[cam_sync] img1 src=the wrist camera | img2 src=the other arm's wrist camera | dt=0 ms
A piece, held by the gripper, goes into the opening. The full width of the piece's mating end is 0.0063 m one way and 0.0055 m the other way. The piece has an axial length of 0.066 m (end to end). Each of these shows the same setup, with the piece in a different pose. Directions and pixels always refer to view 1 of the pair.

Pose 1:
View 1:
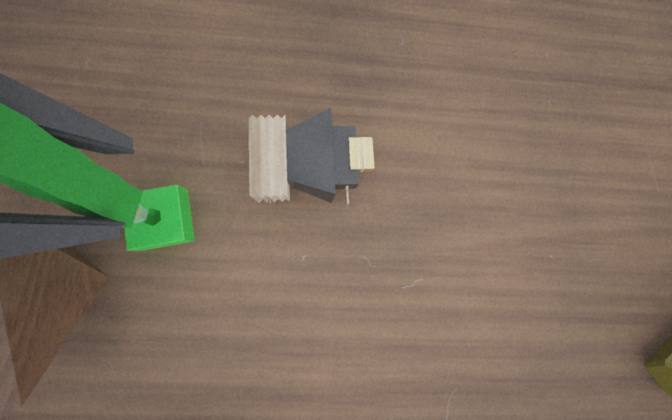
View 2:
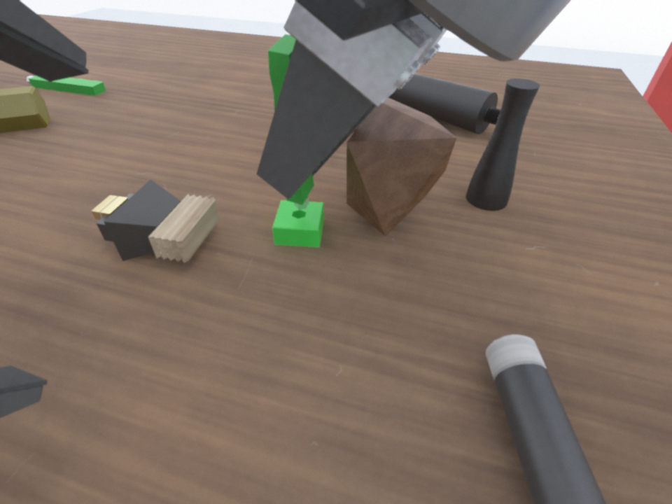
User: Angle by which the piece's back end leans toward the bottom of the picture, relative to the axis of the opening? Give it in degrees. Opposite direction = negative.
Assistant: -10

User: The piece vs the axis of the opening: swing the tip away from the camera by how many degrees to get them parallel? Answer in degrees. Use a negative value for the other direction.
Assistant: 5
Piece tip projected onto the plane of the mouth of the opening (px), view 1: [147, 216]

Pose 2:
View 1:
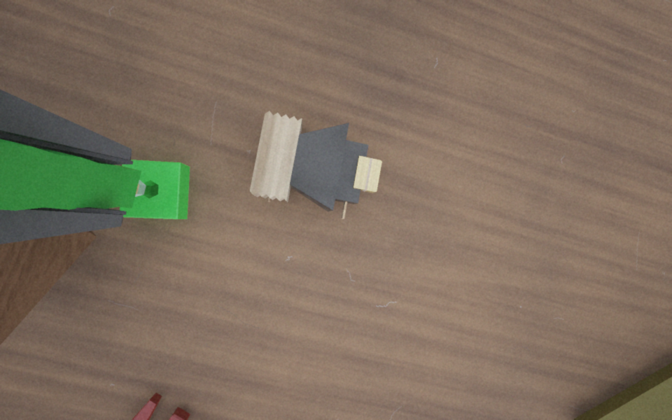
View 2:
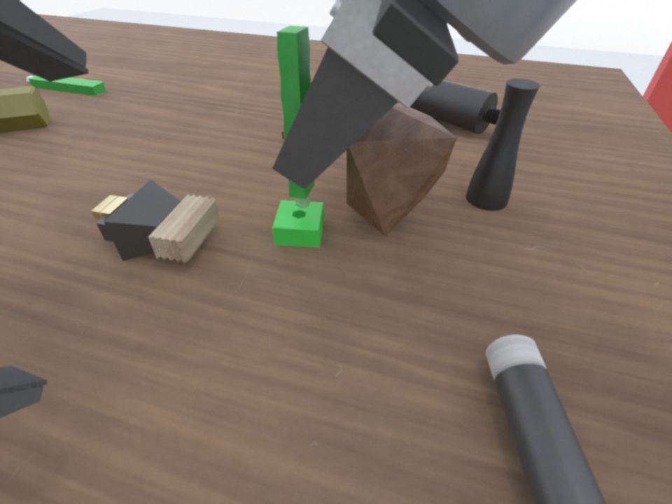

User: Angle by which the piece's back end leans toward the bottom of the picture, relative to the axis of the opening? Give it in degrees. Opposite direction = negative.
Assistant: 2

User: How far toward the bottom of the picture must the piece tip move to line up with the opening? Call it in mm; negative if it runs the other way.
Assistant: -0.4

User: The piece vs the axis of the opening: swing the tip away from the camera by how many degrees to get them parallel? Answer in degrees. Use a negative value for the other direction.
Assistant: -1
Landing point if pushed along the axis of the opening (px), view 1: [144, 189]

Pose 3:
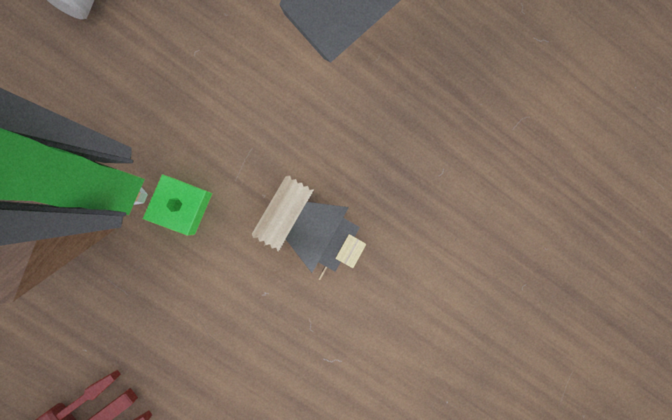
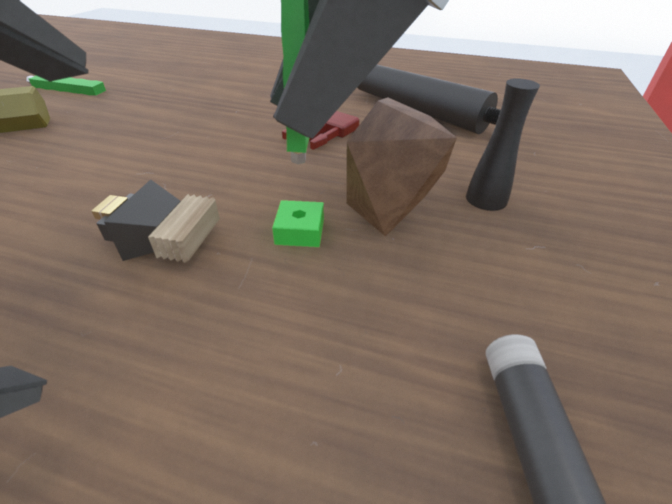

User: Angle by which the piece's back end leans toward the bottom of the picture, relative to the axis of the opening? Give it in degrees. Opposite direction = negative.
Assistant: -3

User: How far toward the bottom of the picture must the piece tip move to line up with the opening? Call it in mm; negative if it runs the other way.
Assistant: 1.3

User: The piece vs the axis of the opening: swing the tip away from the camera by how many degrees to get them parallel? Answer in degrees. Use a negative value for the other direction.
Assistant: 2
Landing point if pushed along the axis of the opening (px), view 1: [172, 201]

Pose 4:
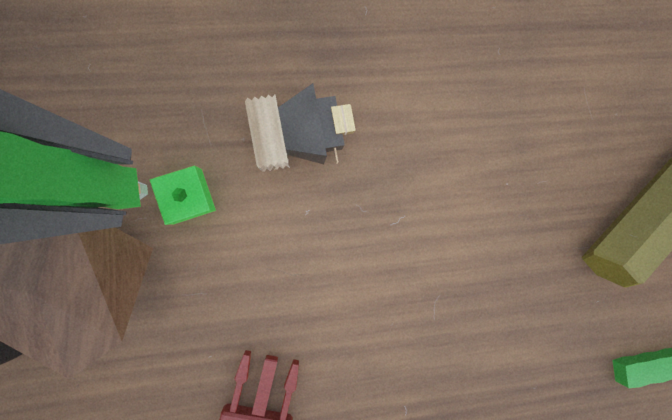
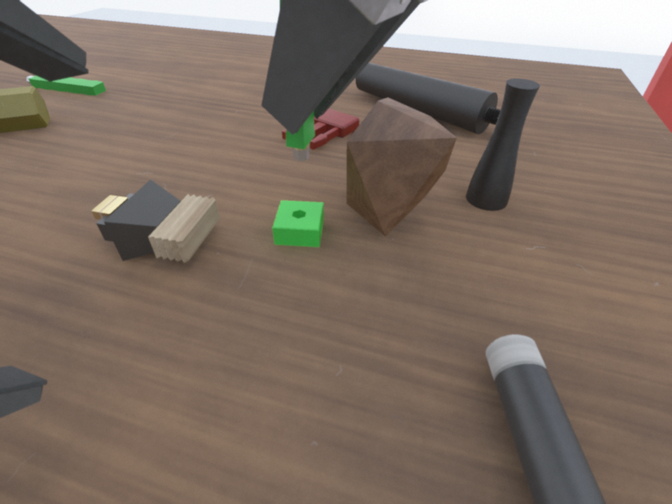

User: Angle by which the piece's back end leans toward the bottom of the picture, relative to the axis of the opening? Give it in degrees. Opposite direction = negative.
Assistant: 0

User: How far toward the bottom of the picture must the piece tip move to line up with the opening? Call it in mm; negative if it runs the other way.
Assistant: -1.0

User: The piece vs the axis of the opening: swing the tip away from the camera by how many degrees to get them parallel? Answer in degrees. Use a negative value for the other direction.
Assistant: 1
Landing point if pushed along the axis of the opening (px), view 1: [174, 196]

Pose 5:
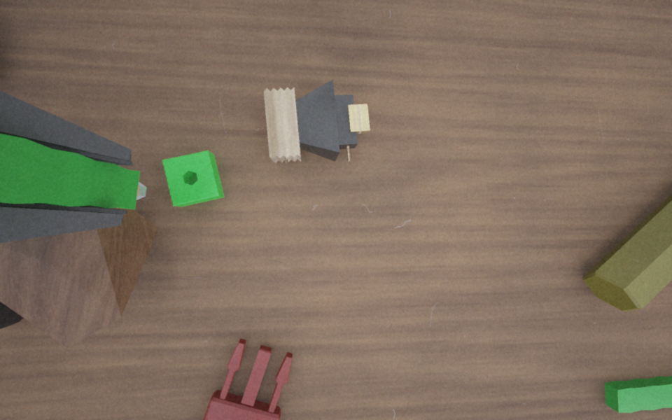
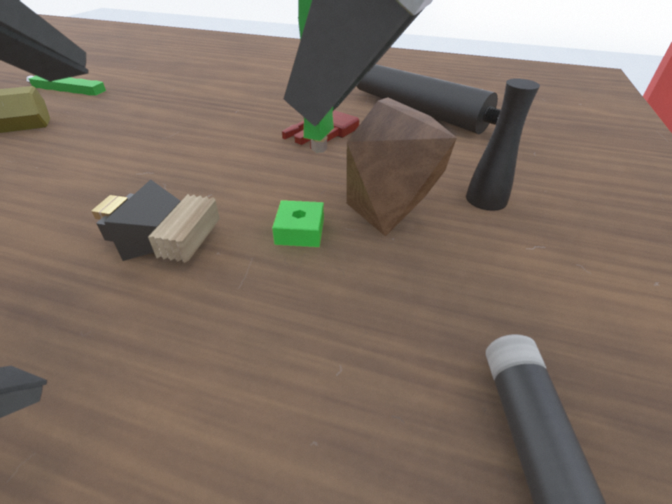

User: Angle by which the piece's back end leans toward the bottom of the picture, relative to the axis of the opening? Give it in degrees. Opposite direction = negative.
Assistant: 0

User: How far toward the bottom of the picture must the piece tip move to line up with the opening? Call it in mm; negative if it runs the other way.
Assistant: -9.7

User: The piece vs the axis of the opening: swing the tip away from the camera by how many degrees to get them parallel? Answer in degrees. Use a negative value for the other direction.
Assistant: 0
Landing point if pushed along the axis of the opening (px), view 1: [173, 196]

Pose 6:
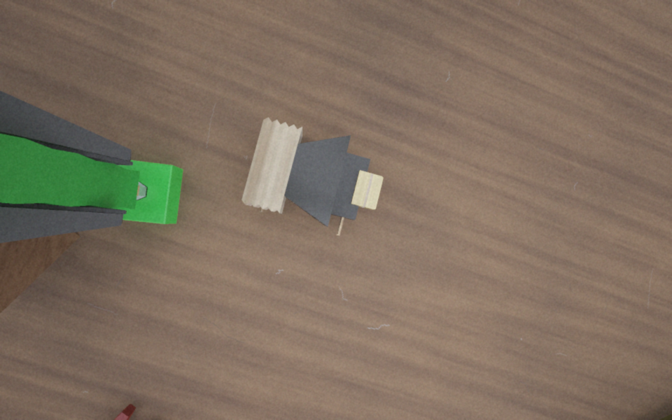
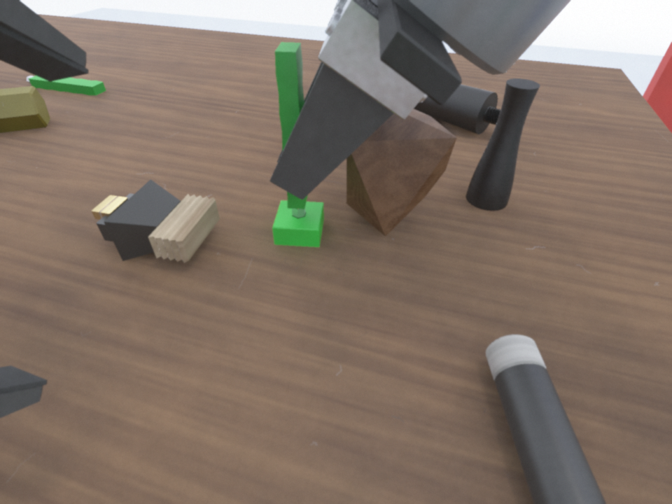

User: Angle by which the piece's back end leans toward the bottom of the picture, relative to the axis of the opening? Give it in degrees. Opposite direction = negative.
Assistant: 0

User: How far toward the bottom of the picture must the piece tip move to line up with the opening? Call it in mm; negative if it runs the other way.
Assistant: 0.0

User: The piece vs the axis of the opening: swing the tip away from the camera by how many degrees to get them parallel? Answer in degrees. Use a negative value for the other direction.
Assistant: 0
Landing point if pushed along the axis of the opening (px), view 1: [138, 191]
